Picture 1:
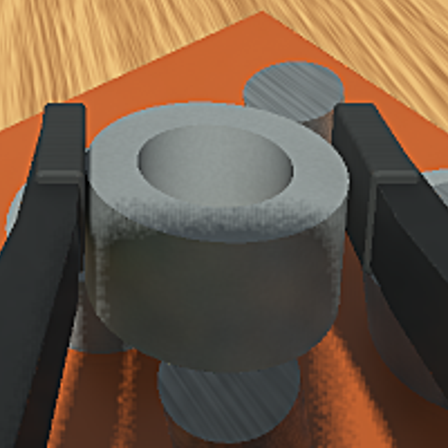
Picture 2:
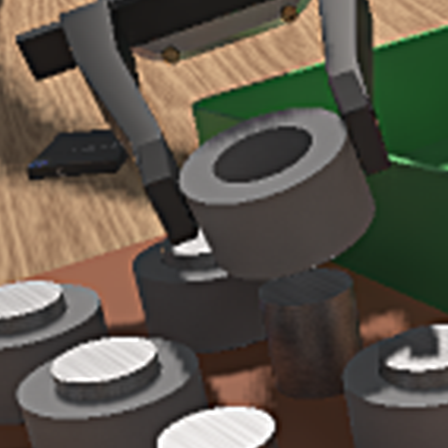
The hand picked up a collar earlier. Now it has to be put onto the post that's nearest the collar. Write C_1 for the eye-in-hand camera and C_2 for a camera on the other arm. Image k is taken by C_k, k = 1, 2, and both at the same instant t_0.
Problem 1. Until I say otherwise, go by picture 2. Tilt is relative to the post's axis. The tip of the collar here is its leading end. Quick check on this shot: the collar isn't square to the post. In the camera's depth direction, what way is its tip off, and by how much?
Away from the camera, 10°

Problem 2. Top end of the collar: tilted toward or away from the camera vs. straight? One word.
toward

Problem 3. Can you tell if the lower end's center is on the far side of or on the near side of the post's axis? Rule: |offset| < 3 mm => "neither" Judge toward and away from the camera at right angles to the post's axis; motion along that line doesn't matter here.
Near side

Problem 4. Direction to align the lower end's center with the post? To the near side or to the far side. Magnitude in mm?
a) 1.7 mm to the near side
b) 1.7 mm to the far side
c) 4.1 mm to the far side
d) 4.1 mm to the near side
c
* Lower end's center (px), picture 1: [210, 279]
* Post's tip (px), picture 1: [227, 374]
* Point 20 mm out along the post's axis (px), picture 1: [207, 277]
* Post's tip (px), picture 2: [305, 286]
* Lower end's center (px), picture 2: [294, 229]
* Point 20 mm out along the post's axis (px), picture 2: [289, 202]
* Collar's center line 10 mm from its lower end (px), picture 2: [278, 191]
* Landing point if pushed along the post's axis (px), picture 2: [306, 293]
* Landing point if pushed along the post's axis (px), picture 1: [224, 350]

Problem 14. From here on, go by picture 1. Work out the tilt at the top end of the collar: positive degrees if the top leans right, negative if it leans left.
+12°

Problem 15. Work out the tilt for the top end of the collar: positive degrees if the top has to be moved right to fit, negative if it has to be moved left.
-12°
